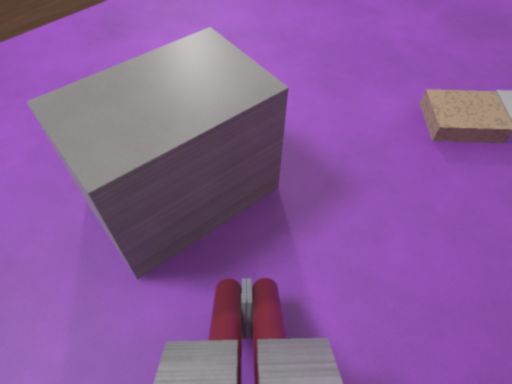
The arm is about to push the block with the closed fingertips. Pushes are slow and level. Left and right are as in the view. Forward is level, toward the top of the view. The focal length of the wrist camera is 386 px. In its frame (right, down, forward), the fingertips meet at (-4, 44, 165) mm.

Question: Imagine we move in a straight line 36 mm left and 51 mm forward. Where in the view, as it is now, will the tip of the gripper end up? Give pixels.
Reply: (176, 198)

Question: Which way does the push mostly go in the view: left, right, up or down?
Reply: up

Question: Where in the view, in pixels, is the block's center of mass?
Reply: (174, 152)

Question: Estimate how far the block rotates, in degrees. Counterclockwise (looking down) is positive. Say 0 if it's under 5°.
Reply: -21

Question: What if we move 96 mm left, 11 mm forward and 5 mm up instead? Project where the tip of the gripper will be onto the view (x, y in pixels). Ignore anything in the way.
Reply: (25, 266)

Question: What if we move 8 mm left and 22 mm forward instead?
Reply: (230, 249)

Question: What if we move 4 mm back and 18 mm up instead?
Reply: (247, 287)
